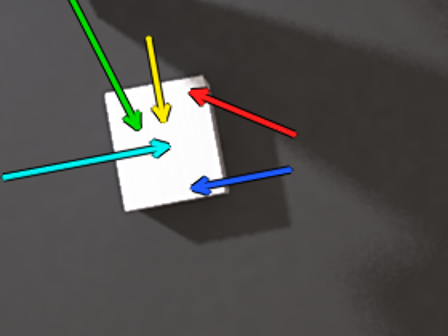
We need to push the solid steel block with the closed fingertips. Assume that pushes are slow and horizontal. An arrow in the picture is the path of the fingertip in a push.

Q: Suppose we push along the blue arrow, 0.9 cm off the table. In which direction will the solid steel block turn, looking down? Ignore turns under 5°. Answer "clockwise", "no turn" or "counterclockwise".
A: clockwise
